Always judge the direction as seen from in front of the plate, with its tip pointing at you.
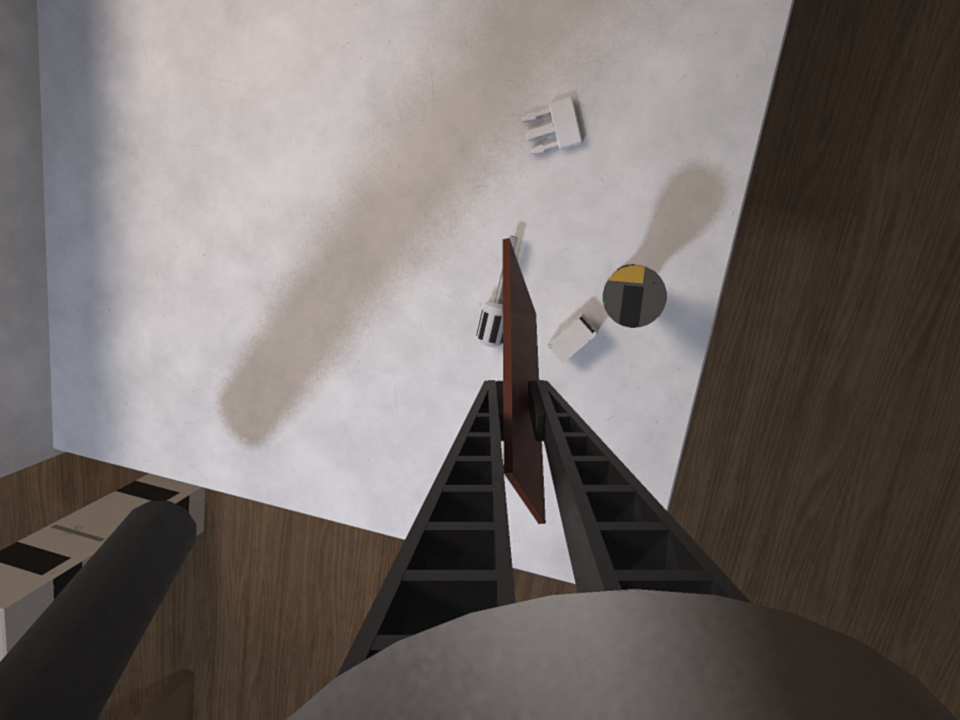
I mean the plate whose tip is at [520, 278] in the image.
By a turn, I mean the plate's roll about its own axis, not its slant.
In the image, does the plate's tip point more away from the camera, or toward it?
away
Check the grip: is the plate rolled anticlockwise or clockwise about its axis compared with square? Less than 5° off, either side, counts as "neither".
clockwise
